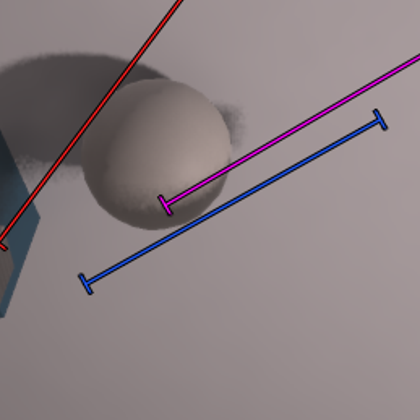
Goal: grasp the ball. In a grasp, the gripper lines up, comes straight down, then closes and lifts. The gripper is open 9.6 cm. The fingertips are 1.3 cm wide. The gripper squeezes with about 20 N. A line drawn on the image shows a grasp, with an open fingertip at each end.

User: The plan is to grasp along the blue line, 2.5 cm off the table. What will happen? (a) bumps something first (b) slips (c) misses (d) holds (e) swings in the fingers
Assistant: b
